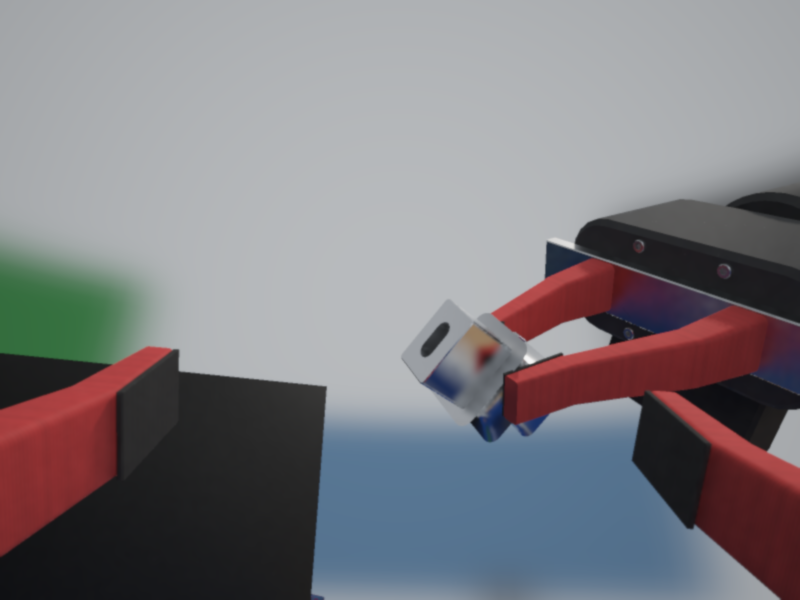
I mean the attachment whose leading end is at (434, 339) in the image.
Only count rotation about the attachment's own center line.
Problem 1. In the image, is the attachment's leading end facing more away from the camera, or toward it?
toward
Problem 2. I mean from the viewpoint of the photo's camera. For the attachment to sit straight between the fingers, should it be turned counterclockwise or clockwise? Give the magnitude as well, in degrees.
counterclockwise, 8.5 degrees
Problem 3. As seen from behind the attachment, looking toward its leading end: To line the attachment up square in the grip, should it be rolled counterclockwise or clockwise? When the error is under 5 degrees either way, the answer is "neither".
clockwise
